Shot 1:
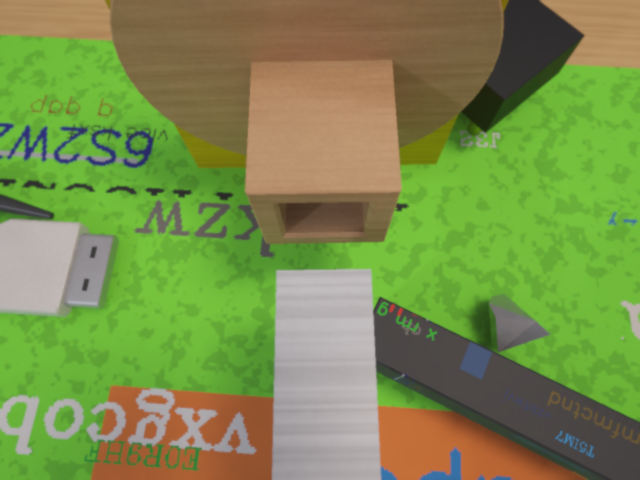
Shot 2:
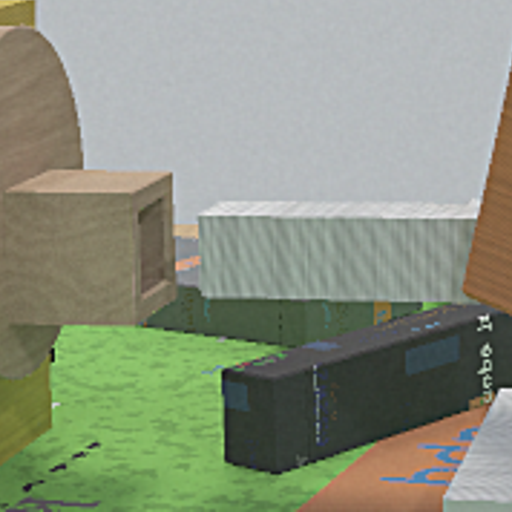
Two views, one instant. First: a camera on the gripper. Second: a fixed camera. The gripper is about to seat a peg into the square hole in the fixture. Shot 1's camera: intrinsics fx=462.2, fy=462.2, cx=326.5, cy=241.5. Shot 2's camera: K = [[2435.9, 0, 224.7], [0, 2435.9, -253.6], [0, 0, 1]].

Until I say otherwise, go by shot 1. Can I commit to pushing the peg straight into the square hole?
Yes. It's lined up and straight, so slide it straight in.
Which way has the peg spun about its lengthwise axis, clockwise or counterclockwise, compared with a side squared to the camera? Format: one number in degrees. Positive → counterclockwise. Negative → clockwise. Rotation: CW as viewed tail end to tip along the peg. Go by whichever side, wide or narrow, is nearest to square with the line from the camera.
+1
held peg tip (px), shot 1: [324, 281]
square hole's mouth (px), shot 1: [324, 221]
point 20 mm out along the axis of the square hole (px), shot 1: [325, 313]
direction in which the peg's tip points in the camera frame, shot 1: [-0.01, -0.94, 0.33]
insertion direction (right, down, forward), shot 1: [-0.01, -0.94, 0.33]
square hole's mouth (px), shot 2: [154, 246]
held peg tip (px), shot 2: [211, 248]
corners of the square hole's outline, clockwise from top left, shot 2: [139, 213], [165, 198], [169, 279], [143, 296]
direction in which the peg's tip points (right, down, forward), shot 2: [-0.96, 0.04, 0.29]
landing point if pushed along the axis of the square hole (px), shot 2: [154, 247]
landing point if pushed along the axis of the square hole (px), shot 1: [323, 221]
